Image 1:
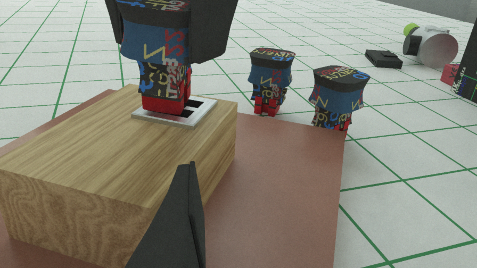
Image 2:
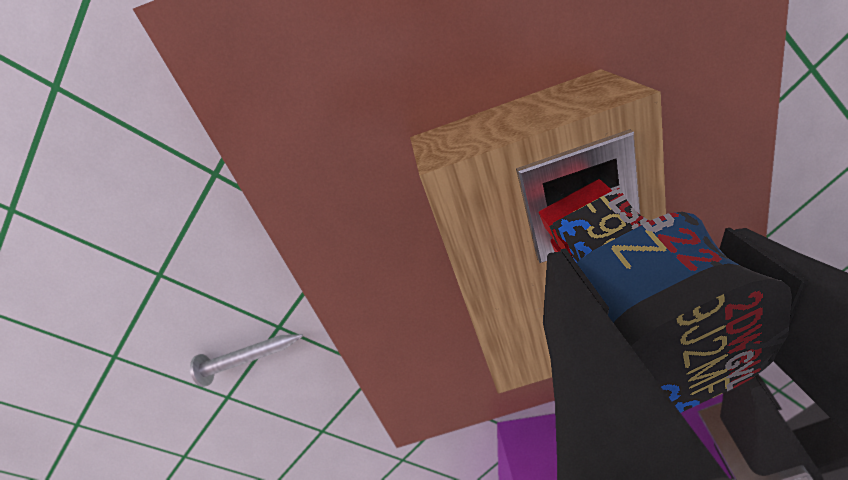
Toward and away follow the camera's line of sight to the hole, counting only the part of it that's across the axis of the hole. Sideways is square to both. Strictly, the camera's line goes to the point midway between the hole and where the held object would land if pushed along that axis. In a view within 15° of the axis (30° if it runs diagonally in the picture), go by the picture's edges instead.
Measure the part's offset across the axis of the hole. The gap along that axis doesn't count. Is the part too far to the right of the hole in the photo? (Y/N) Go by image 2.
N
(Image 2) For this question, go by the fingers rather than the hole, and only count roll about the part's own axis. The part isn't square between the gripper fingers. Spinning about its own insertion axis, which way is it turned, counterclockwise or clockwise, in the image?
counterclockwise
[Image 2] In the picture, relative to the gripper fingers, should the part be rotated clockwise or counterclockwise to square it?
It should be rotated clockwise.
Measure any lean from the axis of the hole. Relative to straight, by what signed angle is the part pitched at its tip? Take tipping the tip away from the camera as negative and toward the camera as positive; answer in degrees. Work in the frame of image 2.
+9°
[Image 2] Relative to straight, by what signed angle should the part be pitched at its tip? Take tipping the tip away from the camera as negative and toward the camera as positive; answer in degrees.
-9°
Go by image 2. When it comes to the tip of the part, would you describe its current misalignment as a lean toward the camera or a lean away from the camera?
Toward
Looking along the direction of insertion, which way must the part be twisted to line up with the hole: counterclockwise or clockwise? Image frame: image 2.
clockwise
